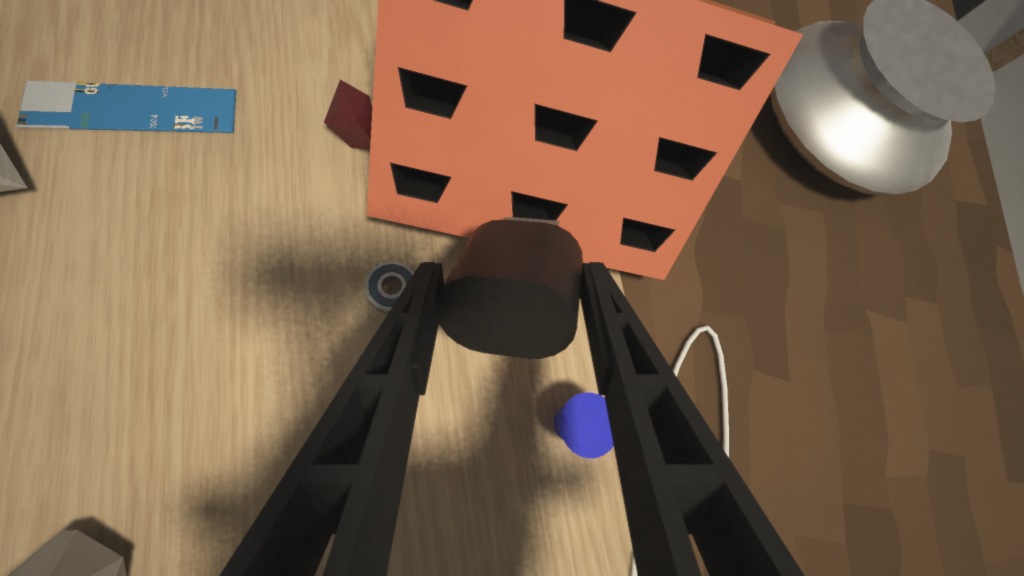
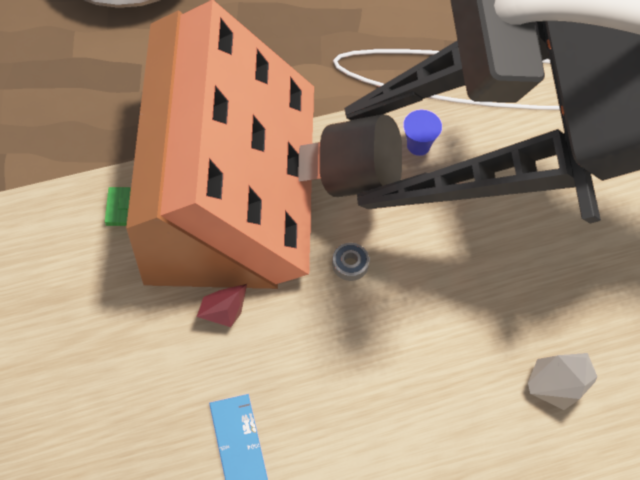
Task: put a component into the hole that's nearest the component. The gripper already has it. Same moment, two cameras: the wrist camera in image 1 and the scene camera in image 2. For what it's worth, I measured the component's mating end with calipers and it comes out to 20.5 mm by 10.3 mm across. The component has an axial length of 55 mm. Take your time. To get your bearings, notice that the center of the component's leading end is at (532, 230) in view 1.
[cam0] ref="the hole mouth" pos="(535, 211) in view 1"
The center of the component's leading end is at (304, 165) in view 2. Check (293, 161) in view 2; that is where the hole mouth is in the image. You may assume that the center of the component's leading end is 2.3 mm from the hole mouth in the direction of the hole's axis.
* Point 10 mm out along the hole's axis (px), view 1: (536, 223)
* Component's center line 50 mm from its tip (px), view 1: (507, 308)
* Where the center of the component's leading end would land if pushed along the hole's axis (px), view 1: (532, 227)
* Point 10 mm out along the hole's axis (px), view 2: (308, 156)
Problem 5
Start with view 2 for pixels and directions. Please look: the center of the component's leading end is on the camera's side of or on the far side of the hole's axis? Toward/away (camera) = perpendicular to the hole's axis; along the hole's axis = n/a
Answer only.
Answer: Far side
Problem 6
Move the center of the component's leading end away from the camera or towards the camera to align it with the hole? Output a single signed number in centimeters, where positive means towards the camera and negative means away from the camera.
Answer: 0.58
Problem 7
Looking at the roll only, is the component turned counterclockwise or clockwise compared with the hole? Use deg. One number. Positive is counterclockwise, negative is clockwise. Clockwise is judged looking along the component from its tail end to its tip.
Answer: 14
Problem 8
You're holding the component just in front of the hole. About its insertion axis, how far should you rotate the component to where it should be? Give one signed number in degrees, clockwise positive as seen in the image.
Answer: +14°
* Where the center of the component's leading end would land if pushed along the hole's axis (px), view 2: (300, 166)
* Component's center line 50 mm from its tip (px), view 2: (379, 153)
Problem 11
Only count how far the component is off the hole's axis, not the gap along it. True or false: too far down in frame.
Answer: True
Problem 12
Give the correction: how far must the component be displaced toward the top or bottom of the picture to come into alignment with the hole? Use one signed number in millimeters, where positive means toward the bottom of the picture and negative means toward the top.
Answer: -3.9 mm
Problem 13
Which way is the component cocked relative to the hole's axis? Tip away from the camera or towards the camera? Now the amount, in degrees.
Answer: Away, 6°
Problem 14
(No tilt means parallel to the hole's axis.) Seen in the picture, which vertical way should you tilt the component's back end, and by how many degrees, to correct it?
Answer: Up, 9°
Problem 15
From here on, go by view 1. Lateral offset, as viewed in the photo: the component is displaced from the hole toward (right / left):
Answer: Left
